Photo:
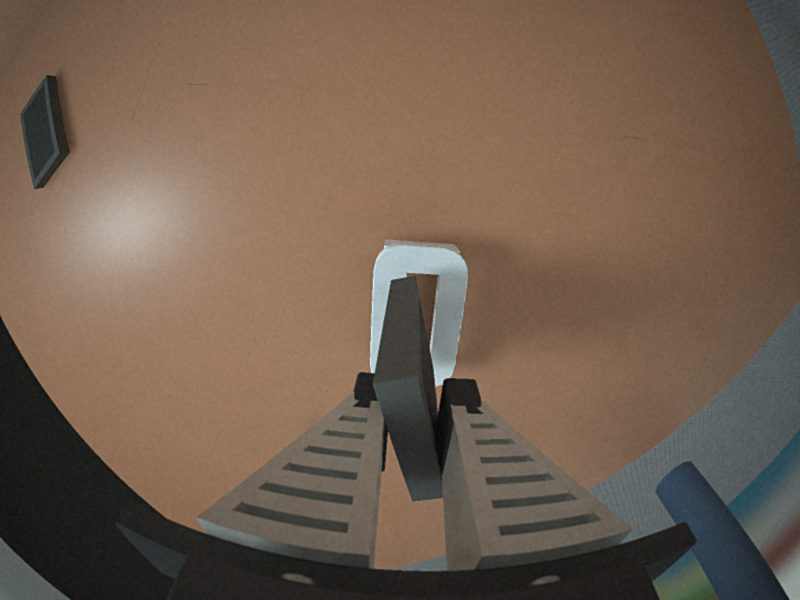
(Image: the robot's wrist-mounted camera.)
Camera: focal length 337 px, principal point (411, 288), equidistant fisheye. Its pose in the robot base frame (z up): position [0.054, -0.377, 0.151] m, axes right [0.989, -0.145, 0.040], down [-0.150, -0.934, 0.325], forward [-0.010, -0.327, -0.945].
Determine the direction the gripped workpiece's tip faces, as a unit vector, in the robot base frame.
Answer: [0.04, 0.01, -1.00]

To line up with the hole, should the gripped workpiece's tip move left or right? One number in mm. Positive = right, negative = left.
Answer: 2.0

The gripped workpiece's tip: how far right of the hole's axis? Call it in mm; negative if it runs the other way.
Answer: -2.0

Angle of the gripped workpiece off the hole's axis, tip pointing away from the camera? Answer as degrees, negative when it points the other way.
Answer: -0.7

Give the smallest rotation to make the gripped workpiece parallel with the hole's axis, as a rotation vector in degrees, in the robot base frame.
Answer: [-1, 2, 0]

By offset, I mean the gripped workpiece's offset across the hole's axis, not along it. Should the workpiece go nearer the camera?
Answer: No

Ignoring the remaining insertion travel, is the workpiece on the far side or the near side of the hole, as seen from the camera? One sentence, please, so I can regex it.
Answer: It is on the near side.

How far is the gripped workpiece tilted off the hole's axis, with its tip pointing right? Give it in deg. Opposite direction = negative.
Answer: 2.5

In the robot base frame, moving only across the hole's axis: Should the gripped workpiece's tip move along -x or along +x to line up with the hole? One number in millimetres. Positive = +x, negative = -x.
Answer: 1.9

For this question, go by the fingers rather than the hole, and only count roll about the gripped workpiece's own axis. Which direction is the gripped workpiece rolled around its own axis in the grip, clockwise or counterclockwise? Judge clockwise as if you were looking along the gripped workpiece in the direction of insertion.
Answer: counterclockwise

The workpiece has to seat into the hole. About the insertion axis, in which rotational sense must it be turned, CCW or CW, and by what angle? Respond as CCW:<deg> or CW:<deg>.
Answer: CW:15.4

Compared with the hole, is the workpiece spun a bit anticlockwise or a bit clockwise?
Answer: anticlockwise

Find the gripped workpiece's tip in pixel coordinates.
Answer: (413, 327)

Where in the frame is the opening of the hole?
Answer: (418, 326)

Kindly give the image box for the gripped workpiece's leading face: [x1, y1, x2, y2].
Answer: [391, 275, 433, 372]

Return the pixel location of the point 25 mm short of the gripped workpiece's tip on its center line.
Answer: (414, 359)

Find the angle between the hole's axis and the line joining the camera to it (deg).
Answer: 25.6

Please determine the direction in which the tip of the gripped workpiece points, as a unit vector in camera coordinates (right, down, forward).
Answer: [0.00, -0.34, 0.94]

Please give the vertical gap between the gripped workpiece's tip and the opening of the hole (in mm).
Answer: 6.9

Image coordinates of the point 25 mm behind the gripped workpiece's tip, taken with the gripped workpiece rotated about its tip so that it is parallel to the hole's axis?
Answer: (417, 358)

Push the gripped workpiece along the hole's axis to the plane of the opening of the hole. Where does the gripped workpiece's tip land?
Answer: (412, 320)
